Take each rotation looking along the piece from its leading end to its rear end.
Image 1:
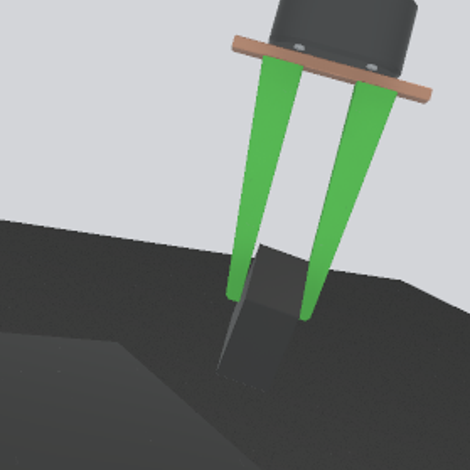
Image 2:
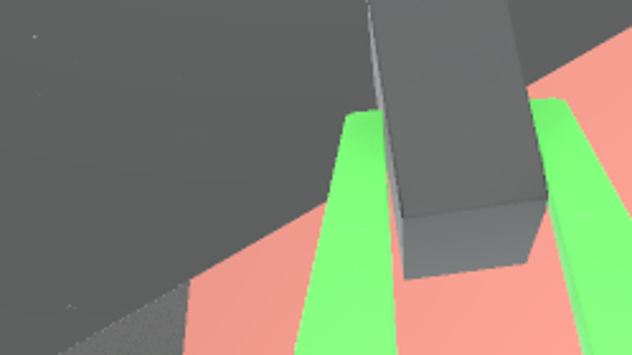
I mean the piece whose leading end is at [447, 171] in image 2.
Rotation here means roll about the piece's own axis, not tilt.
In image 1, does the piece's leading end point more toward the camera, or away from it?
toward
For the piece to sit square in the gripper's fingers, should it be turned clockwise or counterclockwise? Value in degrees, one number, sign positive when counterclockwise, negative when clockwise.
5
